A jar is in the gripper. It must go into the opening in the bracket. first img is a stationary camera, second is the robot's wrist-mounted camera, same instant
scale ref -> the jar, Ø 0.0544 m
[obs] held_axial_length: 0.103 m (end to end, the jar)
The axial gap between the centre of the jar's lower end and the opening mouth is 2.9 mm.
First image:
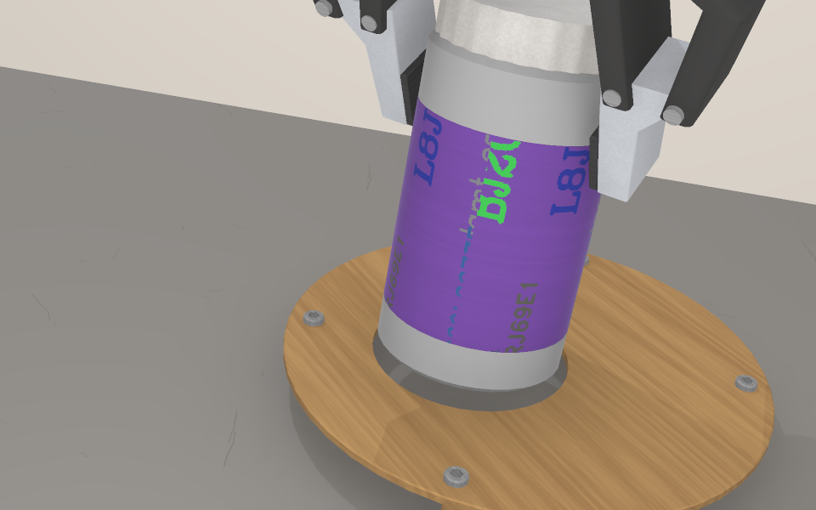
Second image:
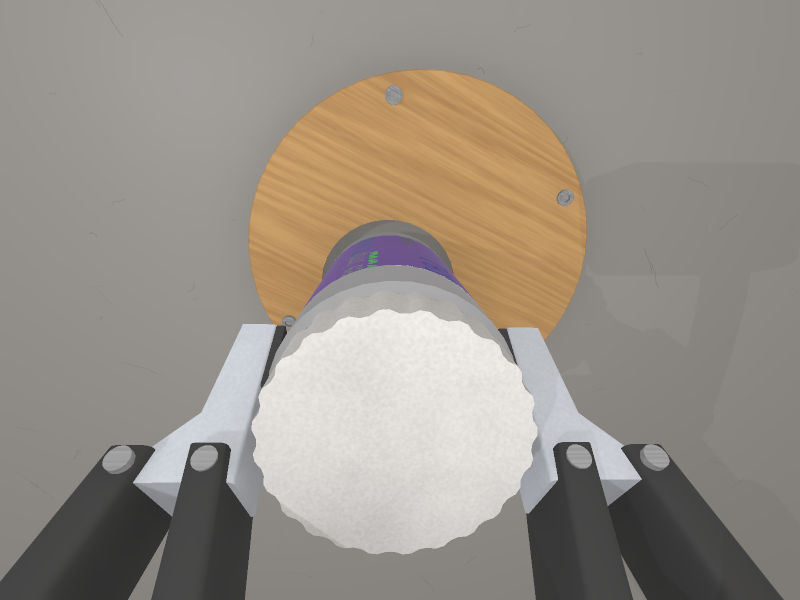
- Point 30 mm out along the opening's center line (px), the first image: [484, 264]
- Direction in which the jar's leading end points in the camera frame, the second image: [-0.04, -0.28, 0.96]

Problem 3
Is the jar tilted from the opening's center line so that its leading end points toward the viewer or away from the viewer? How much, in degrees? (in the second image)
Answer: Away, 6°

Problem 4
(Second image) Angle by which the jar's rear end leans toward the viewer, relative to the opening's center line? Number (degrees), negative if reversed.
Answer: +6
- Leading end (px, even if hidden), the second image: [388, 293]
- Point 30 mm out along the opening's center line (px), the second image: [389, 314]
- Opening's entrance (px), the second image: [388, 286]
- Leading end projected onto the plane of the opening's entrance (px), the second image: [388, 291]
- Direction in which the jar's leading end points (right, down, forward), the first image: [-0.16, 0.90, 0.39]
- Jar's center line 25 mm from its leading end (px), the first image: [483, 270]
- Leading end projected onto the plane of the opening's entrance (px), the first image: [466, 355]
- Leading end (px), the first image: [467, 346]
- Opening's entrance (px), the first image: [470, 351]

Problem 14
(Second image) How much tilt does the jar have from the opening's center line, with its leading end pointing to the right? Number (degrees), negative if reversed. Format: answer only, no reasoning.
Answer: 0
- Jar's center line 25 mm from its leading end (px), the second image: [389, 311]

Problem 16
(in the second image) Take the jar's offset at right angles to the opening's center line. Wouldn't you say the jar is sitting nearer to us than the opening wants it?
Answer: No

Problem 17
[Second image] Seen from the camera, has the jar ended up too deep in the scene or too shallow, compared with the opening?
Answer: Too deep

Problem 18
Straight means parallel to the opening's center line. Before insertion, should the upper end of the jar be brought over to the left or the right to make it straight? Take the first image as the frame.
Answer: left

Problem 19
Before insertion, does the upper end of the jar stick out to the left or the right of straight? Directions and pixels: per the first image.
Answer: right
